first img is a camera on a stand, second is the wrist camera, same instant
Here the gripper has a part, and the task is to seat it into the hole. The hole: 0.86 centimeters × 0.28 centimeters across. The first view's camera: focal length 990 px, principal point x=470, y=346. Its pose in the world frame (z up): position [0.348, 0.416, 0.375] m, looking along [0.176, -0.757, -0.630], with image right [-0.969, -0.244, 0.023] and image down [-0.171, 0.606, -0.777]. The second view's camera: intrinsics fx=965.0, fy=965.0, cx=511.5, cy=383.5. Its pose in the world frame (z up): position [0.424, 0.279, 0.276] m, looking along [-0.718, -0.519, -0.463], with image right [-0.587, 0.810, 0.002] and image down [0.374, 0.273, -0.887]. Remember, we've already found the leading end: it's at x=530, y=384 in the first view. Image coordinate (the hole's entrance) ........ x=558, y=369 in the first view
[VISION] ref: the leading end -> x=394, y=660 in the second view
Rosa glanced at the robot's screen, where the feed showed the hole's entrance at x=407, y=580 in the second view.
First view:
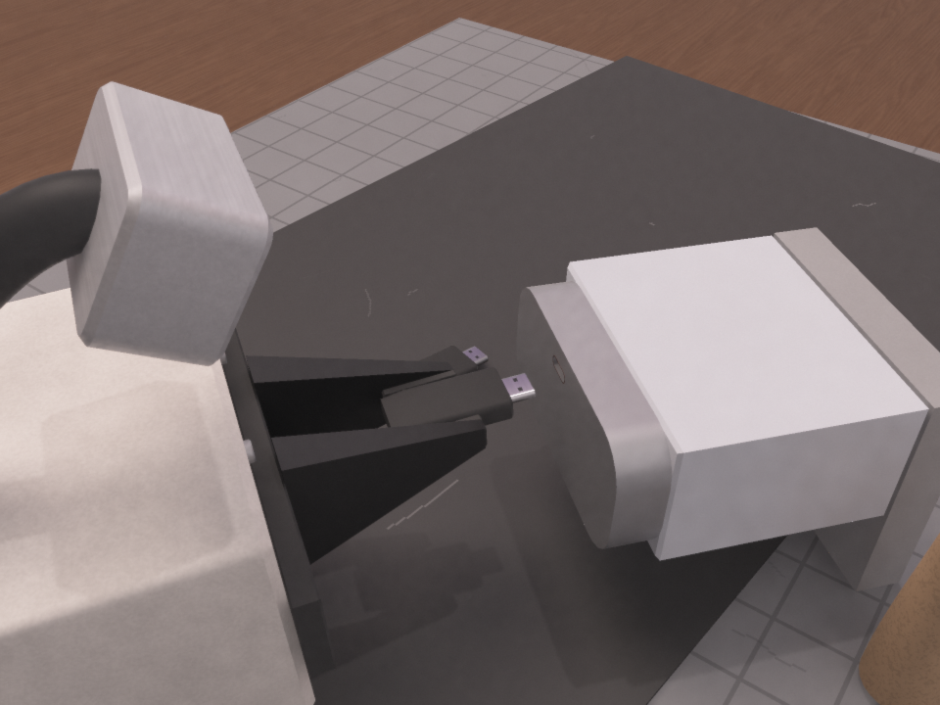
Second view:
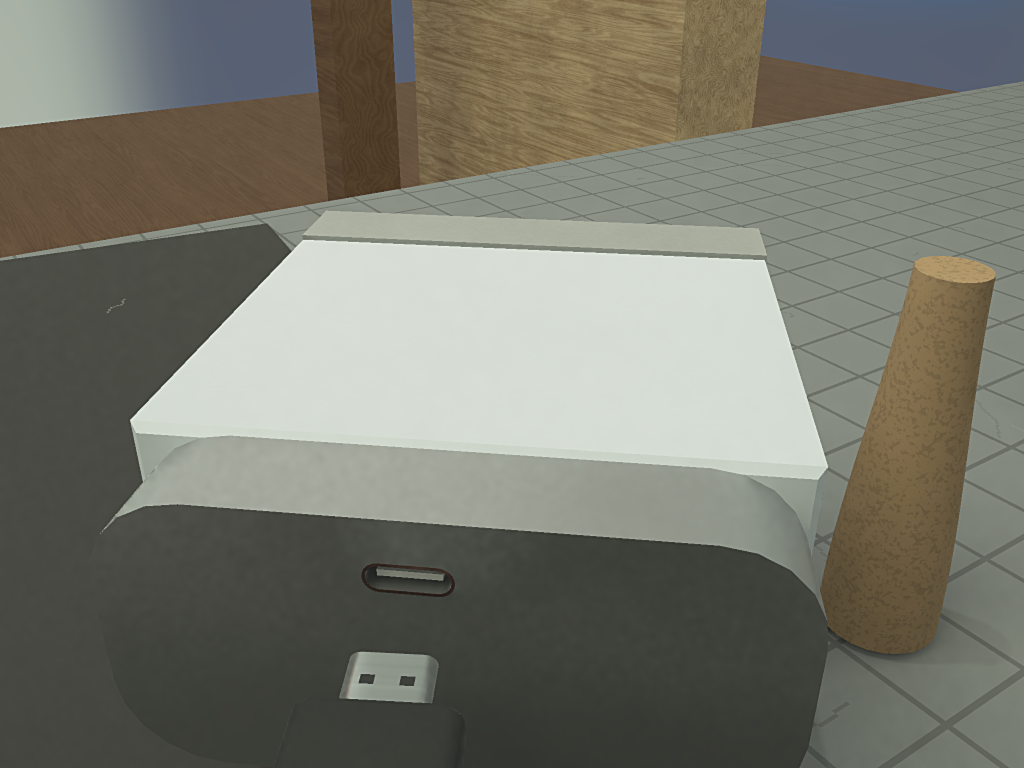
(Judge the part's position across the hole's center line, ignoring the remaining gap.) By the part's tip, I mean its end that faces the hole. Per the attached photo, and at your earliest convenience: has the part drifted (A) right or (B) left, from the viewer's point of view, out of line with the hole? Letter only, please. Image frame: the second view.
A
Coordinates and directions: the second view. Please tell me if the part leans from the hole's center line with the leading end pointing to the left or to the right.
left
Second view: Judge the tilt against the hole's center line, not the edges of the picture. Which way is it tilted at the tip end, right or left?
left
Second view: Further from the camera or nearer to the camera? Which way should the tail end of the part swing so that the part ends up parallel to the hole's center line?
nearer
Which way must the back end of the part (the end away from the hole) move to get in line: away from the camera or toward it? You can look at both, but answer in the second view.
Toward it
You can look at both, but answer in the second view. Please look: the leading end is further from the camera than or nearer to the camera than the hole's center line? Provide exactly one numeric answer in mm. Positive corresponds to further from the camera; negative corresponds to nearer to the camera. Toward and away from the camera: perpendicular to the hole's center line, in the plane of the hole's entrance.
3.3
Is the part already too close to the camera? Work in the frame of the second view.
No
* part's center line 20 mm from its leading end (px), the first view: x=454, y=405
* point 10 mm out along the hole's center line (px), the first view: x=520, y=375
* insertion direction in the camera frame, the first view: [0.97, -0.14, 0.21]
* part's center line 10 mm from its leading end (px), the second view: x=373, y=753
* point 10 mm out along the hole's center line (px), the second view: x=383, y=652
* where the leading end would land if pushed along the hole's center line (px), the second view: x=411, y=608
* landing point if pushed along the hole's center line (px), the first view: x=558, y=380
